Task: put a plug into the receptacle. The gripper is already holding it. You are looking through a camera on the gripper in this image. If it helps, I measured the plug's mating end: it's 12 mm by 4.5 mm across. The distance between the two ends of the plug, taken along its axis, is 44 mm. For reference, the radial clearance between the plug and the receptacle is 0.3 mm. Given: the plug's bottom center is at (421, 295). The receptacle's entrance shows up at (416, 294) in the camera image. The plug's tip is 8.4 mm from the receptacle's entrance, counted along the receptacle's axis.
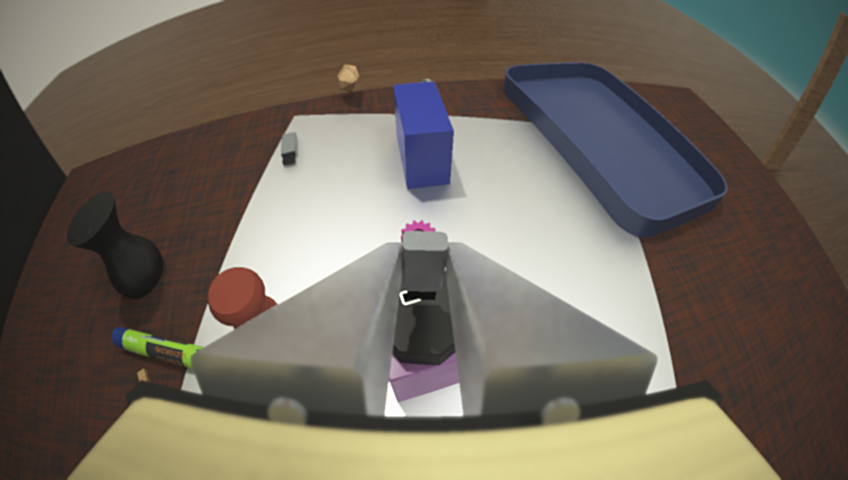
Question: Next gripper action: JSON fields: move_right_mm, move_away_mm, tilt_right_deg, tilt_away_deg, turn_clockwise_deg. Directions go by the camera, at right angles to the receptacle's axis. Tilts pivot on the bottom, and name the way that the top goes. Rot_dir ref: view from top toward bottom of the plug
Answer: {"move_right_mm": -2.1, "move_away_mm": 4.6, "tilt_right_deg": -2, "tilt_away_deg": 5, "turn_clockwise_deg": -18}

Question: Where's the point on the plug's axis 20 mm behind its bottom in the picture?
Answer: (422, 274)

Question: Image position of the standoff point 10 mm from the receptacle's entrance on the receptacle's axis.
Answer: (415, 283)

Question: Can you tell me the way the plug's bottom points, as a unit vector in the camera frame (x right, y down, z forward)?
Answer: [-0.04, 0.53, 0.85]

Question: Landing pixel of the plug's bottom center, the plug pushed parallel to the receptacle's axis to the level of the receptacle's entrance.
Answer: (421, 303)
